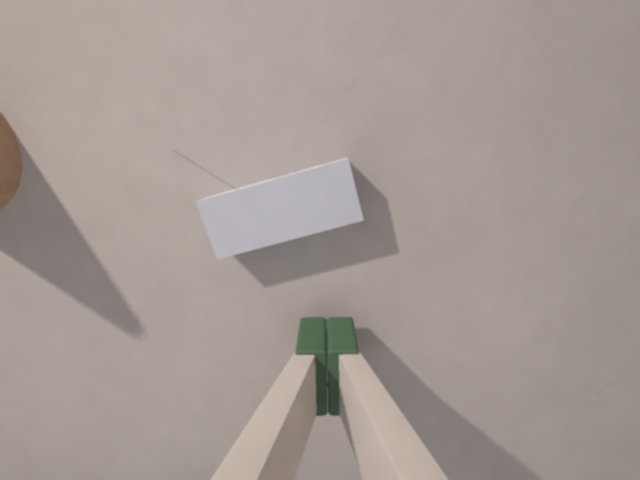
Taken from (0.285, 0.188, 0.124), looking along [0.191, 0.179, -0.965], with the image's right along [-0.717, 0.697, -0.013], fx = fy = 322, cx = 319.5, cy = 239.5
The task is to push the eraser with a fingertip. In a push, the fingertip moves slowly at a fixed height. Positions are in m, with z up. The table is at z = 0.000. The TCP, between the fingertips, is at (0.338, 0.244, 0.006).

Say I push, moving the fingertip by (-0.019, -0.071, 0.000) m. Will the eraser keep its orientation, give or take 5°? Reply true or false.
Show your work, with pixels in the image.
The push goes from (326, 345) to (230, 189).
In the image, it goes mostly up.
The center of mass is at (282, 208).
The push's line passes left of the center of mass.
Pushing up, left of the center of mass, turns it clockwise.
Answer: false

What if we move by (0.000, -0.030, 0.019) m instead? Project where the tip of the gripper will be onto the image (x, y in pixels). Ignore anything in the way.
(266, 322)

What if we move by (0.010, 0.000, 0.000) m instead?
(309, 360)
